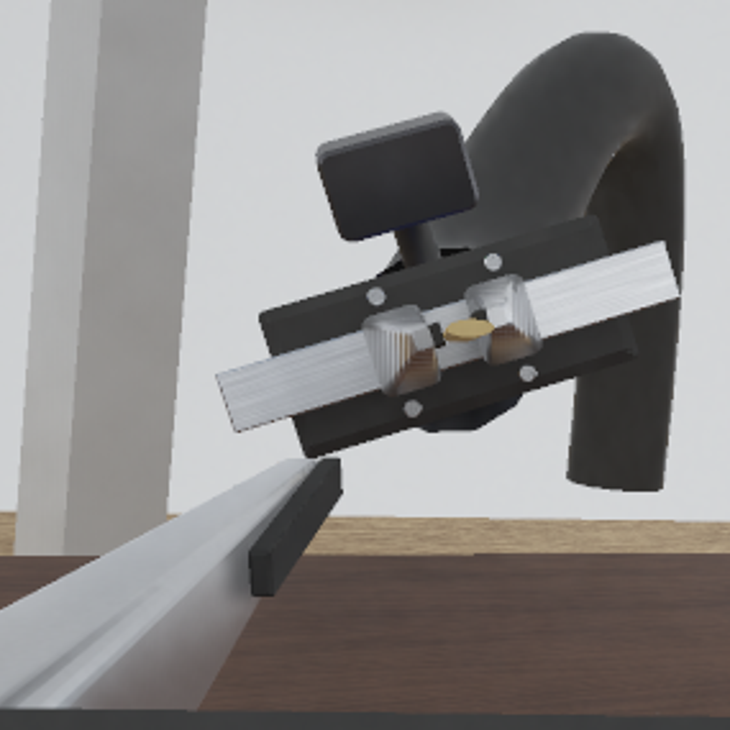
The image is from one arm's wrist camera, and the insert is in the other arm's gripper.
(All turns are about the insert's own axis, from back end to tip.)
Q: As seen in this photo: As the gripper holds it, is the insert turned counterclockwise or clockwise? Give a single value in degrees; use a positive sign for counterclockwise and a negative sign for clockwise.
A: -14.9

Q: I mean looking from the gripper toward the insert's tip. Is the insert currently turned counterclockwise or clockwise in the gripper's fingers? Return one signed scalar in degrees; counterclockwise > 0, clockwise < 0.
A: +14.9

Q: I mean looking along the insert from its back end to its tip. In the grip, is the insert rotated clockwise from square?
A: No

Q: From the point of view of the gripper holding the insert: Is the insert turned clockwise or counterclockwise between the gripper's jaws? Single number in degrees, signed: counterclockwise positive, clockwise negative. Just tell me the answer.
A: +14.9
